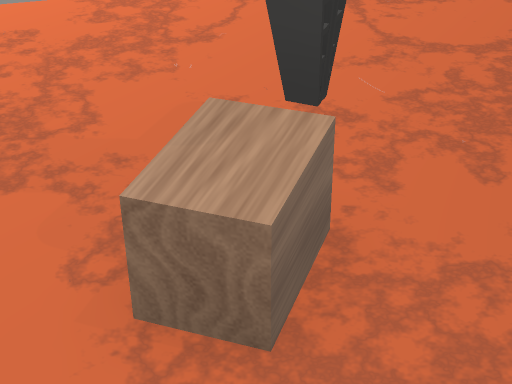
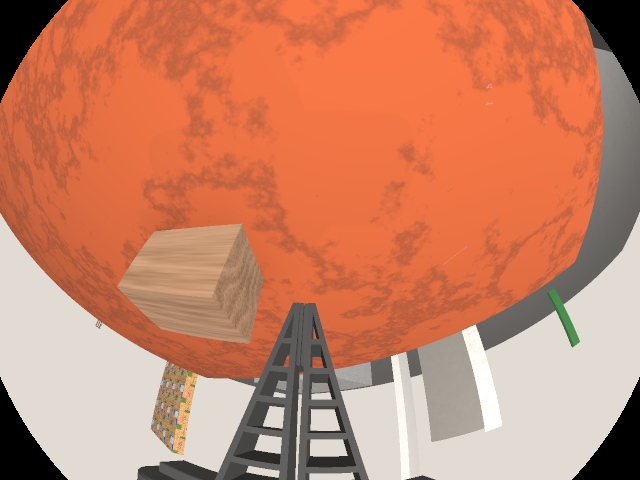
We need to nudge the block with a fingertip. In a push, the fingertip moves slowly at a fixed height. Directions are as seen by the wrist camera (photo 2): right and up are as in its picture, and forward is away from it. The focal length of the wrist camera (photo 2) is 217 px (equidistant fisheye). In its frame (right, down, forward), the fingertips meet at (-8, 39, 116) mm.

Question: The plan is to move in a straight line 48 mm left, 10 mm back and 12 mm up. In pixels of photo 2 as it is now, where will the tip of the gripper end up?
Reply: (216, 289)

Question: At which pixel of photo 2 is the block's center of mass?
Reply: (193, 284)

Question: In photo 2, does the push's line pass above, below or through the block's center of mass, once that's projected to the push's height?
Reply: Above it

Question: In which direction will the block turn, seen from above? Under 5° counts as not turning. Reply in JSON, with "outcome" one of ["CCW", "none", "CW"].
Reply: {"outcome": "CCW"}
